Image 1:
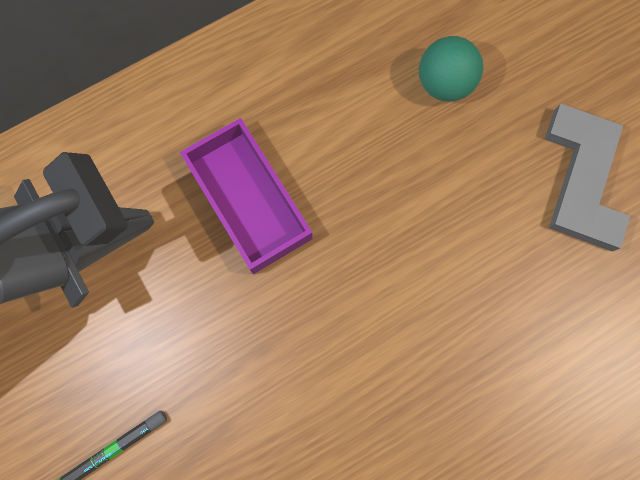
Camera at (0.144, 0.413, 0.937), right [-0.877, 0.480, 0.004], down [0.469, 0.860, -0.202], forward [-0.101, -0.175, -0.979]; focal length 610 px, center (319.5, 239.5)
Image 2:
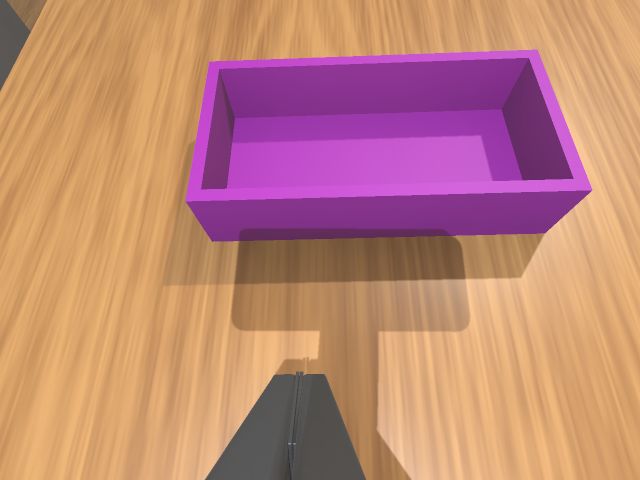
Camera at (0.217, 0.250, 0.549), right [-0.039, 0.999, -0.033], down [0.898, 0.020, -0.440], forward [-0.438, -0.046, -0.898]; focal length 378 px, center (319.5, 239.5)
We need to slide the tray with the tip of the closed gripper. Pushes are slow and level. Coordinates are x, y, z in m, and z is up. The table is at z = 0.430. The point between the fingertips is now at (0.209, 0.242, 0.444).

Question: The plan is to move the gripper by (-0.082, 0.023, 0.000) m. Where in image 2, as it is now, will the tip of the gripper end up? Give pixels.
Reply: (379, 140)

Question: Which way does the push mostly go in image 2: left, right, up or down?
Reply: up

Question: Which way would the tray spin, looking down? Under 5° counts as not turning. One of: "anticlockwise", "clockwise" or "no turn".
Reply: no turn
